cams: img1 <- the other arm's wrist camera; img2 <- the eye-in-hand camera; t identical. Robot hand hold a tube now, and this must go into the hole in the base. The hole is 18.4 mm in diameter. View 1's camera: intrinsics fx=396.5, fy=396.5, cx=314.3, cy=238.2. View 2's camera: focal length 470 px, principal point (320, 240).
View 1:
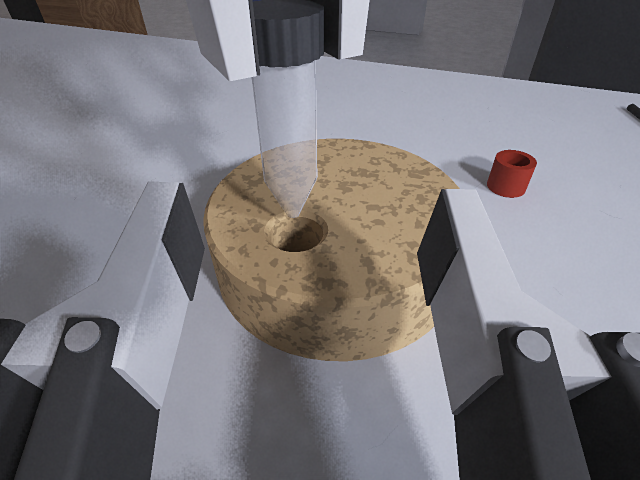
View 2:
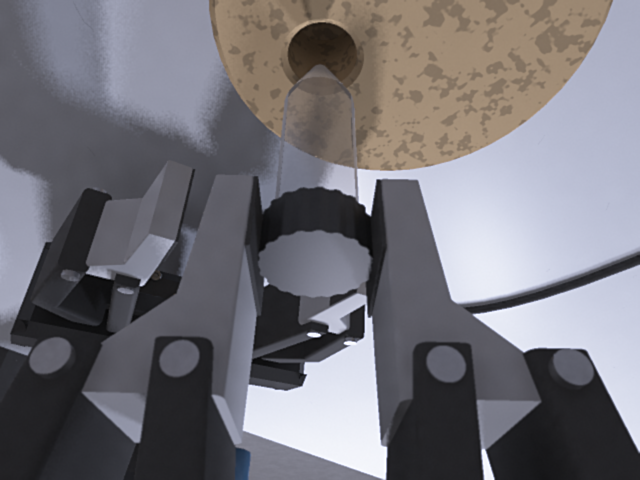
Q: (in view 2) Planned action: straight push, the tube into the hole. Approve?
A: Yes. It's lined up and straight, so guide it straight in.
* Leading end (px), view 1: (293, 214)
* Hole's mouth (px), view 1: (296, 229)
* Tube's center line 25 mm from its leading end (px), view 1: (288, 145)
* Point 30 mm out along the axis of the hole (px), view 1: (291, 150)
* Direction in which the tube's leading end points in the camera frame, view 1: [0.02, 0.74, 0.67]
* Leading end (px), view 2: (319, 71)
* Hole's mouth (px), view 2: (322, 59)
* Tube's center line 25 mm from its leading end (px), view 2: (318, 136)
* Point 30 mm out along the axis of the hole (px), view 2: (320, 133)
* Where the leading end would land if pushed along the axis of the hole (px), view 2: (320, 57)
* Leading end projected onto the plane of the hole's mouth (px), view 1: (294, 229)
